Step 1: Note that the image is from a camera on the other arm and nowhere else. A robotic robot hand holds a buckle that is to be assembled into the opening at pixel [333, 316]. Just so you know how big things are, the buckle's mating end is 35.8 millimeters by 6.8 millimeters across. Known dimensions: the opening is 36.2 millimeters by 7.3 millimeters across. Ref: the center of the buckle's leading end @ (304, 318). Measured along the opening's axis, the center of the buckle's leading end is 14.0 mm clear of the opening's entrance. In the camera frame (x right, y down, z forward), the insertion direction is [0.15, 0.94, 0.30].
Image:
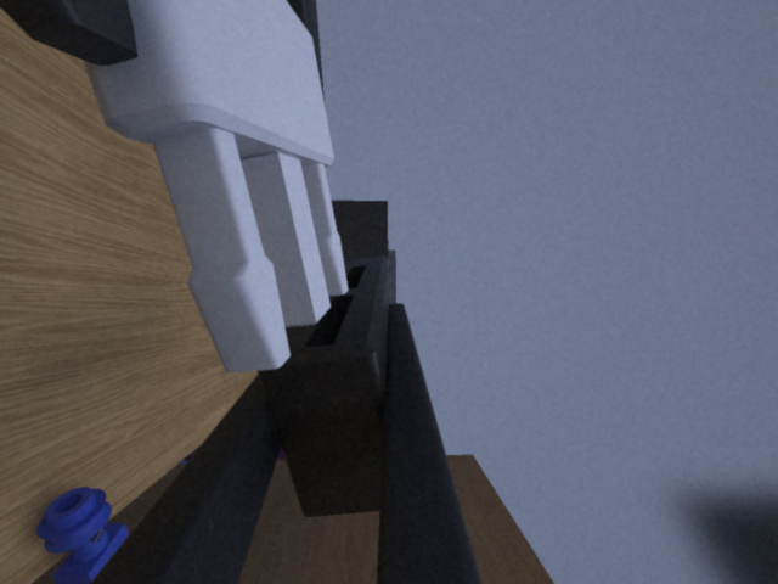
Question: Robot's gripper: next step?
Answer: Swing the buckle's tail end 2° towards the camera, pivoting on its leading end. Turn it 5° counterclockwise, as seen from its tail end. Move the buckle 6 mm right and 36 mm away from the camera. Then push it straight in.
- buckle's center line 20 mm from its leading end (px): (274, 189)
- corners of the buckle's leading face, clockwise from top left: (223, 373), (317, 292), (348, 289), (278, 368)
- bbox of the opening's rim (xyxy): [303, 294, 354, 348]
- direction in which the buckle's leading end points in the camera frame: [0.15, 0.95, 0.26]
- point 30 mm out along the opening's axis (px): (310, 209)
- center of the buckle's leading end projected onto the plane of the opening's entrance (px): (322, 392)
